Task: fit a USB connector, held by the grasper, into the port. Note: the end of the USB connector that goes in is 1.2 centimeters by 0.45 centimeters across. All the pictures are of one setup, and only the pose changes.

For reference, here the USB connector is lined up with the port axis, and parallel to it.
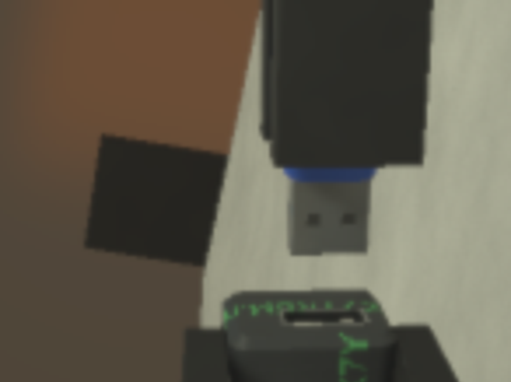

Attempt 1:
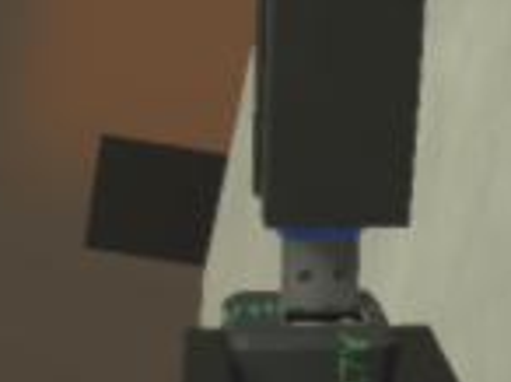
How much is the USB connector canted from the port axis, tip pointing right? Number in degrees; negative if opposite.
2
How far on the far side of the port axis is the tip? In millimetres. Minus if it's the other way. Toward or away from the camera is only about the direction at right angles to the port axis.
2.0
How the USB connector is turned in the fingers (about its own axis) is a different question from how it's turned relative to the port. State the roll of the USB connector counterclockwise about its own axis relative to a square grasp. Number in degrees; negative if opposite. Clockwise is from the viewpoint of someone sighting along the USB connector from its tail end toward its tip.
0
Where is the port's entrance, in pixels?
[323, 316]
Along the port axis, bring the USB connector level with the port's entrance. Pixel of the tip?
[318, 311]
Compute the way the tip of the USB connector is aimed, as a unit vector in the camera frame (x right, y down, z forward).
[0.03, 0.97, 0.23]
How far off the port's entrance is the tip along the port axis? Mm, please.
1.4 mm

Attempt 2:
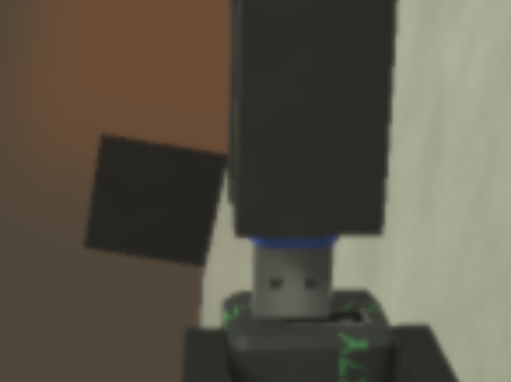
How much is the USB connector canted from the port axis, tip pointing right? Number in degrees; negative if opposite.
0
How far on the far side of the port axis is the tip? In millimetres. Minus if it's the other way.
-0.7
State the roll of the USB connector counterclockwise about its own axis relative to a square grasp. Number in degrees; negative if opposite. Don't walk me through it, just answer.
0
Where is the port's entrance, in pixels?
[323, 316]
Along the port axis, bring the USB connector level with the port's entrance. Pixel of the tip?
[290, 317]
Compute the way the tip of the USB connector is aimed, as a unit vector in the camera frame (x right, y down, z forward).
[-0.01, 0.97, 0.22]
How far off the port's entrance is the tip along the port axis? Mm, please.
0.9 mm

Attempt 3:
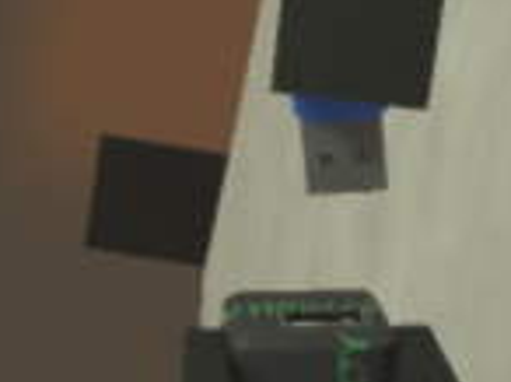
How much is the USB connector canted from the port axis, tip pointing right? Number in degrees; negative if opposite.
7
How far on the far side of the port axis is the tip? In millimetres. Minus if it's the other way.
-2.3
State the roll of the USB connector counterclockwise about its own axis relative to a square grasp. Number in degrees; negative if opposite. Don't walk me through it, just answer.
-5
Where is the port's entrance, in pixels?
[323, 316]
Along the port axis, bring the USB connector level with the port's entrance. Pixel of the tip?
[341, 323]
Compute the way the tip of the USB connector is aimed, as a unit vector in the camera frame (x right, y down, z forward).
[0.14, 0.94, 0.32]
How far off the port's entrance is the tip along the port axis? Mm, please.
22.0 mm

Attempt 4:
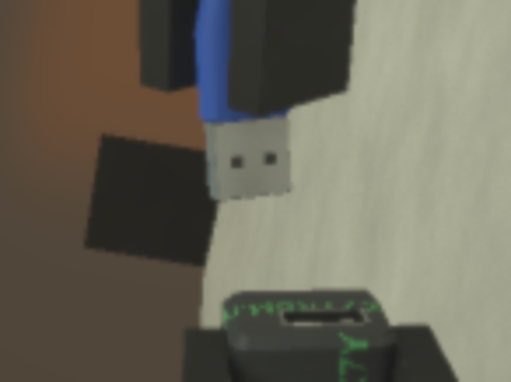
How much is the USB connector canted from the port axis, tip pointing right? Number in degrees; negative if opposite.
5
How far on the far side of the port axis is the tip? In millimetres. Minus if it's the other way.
3.5
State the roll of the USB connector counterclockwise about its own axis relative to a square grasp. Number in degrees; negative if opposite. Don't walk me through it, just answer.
-31
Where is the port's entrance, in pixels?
[323, 316]
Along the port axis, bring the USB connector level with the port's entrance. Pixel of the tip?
[248, 305]
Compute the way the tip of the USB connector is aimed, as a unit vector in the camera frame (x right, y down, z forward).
[0.07, 0.99, 0.09]
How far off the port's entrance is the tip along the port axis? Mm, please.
18.5 mm

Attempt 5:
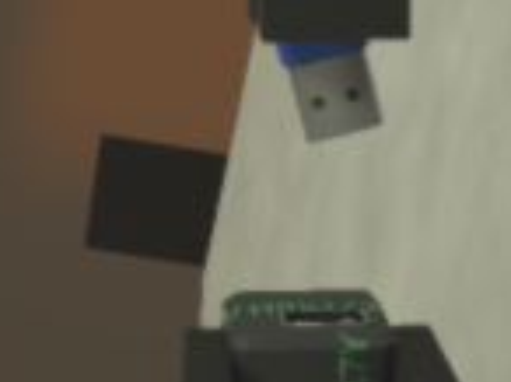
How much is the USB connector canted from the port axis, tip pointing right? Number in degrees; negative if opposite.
17
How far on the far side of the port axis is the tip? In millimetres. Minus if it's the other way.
4.8
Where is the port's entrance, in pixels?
[323, 316]
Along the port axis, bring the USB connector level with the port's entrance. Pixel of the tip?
[338, 305]
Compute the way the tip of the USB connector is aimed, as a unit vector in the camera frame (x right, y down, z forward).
[0.28, 0.95, 0.11]
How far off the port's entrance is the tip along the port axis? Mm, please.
28.6 mm

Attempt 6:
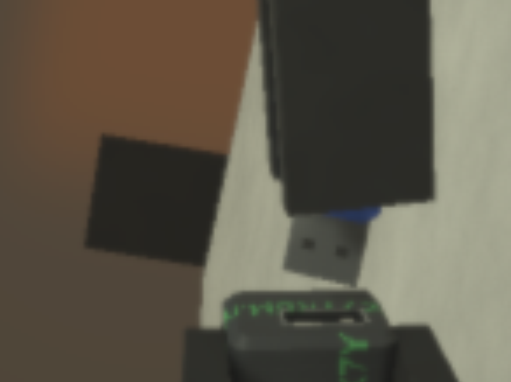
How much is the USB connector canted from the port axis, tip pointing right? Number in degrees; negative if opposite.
-8
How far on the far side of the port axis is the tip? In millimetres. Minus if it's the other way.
3.6
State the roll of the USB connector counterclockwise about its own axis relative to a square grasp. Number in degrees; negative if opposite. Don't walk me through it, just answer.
-17
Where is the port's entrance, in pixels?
[323, 316]
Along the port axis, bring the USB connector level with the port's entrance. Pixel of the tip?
[319, 307]
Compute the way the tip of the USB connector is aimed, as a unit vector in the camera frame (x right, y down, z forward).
[-0.12, 0.92, 0.38]
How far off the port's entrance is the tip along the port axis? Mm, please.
5.9 mm

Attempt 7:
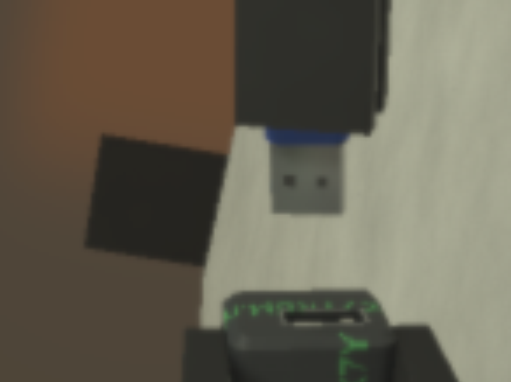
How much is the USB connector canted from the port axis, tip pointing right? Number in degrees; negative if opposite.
3
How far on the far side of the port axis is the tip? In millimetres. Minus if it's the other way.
14.6
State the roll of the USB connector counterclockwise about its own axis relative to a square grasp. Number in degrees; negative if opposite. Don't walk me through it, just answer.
0
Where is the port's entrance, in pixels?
[323, 316]
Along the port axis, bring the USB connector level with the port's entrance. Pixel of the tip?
[306, 280]
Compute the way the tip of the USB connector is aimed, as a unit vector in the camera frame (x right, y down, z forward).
[0.05, 0.98, 0.17]
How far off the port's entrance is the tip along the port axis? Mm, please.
12.2 mm
